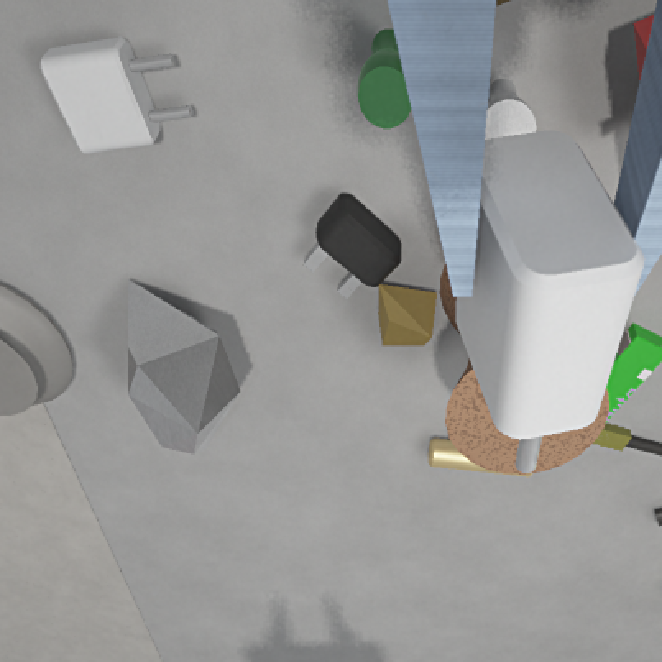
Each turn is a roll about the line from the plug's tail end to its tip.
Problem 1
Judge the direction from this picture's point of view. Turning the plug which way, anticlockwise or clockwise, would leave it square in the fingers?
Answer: Clockwise
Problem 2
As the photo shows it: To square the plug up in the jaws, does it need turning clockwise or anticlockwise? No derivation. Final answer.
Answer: Clockwise
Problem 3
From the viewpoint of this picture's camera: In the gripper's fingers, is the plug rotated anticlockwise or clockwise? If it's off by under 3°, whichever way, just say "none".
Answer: Anticlockwise
